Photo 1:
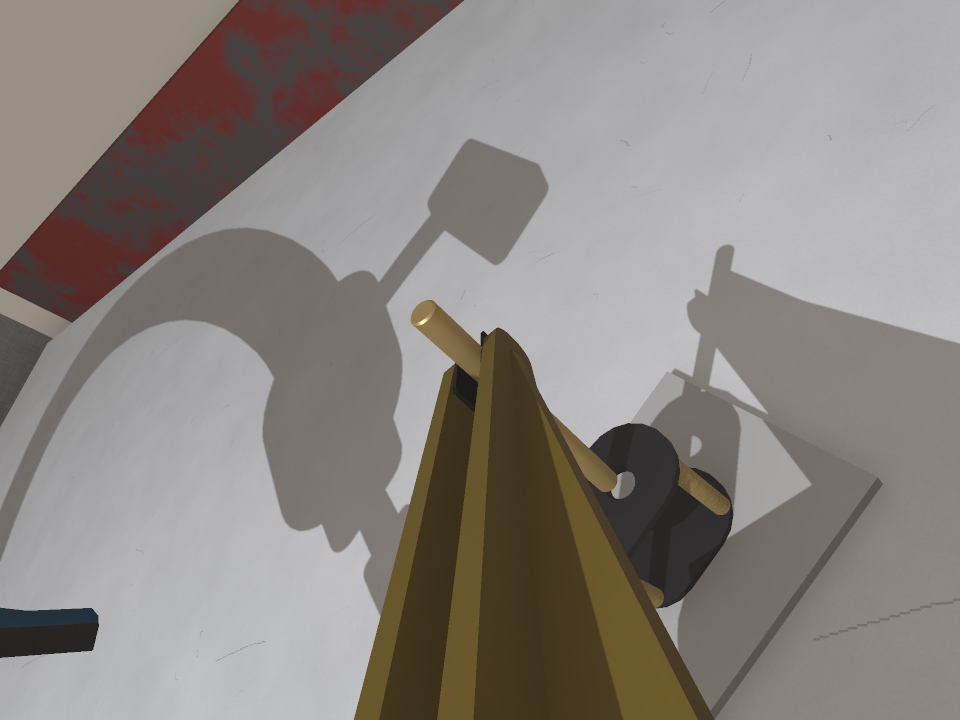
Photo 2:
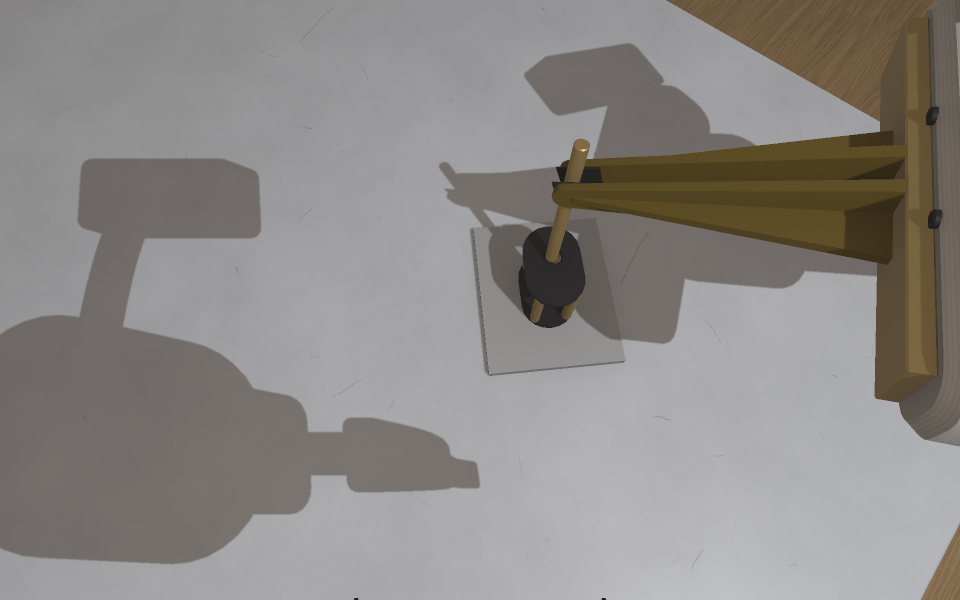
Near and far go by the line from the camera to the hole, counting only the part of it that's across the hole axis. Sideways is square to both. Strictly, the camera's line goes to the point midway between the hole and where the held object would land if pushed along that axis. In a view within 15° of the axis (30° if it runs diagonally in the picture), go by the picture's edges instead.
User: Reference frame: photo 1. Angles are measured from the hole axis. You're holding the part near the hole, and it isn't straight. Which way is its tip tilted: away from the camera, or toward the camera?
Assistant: away

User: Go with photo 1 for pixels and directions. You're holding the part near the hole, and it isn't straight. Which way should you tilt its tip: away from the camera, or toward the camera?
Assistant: toward

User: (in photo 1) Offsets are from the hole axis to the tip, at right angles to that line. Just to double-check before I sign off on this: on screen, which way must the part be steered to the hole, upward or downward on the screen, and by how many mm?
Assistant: Upward, 1.5 mm

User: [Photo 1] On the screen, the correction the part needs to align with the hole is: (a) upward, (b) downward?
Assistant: (a) upward

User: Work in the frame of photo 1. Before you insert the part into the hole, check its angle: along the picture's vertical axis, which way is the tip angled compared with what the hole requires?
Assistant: Down

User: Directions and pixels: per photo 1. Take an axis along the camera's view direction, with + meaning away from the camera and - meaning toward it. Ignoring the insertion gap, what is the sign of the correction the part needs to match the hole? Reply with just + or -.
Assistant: -

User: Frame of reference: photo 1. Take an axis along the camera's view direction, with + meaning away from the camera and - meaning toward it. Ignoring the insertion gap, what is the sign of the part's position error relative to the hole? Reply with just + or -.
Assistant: +
